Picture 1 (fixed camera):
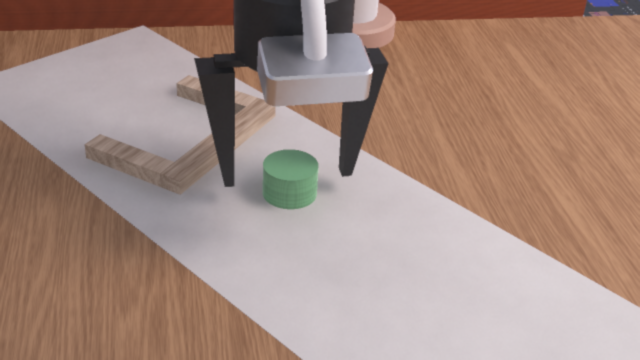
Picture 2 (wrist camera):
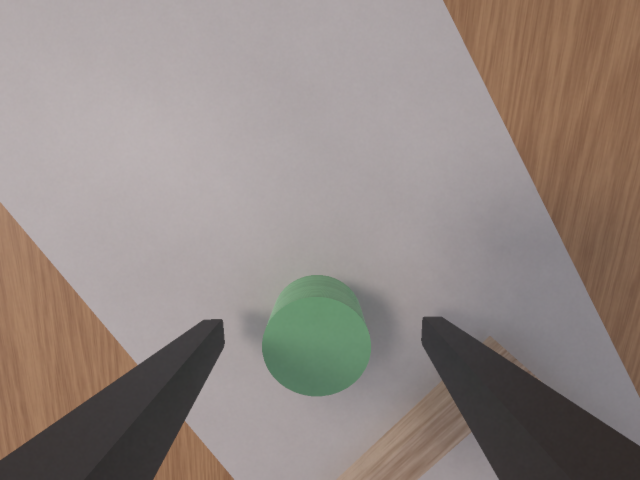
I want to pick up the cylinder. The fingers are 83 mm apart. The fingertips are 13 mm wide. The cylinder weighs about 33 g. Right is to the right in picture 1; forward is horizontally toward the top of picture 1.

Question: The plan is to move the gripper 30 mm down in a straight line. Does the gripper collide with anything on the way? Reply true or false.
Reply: true
